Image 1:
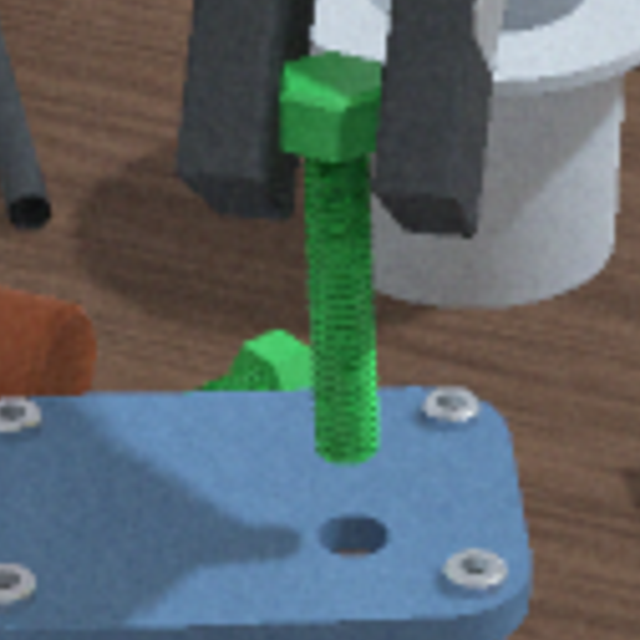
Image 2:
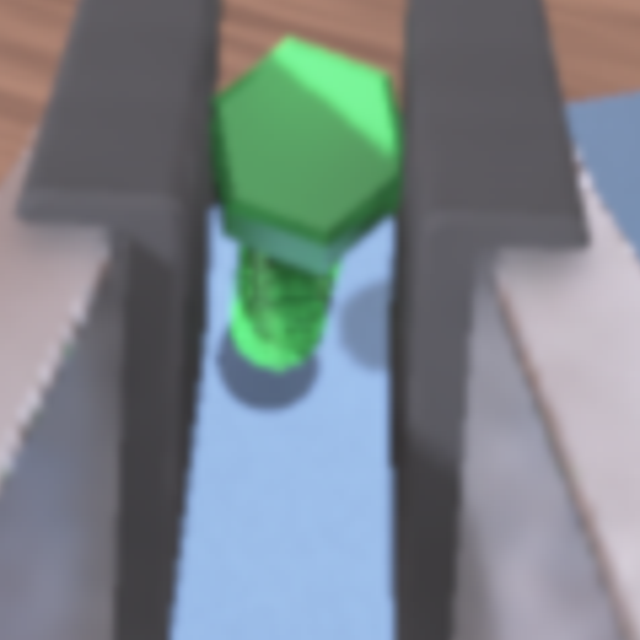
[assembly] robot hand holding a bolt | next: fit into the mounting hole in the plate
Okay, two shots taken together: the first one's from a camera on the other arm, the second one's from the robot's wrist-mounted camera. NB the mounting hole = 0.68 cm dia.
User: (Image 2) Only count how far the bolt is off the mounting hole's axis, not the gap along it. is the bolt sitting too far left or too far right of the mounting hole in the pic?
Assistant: too far right
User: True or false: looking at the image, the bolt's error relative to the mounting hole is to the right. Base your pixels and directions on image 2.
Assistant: True
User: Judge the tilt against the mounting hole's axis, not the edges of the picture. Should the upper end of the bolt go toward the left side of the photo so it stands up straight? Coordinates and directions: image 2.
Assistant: Yes
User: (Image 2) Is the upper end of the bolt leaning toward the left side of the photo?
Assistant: No
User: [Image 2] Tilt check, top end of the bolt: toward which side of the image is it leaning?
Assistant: Right
